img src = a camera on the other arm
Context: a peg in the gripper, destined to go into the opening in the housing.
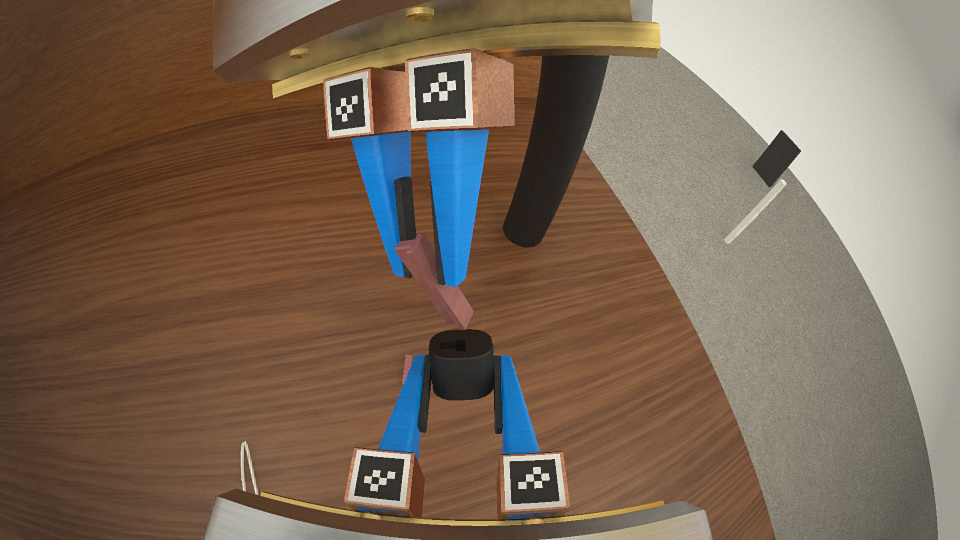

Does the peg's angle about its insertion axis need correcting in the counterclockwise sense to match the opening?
Yes.
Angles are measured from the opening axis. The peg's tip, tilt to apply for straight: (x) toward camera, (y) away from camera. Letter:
x
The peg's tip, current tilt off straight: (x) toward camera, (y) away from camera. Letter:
y
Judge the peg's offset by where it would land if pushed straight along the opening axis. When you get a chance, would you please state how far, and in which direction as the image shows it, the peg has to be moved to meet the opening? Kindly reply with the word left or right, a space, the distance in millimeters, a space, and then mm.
left 3.0 mm
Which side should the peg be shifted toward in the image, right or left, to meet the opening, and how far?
Left, 3.0 mm
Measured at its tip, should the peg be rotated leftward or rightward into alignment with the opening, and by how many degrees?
Leftward, 24°
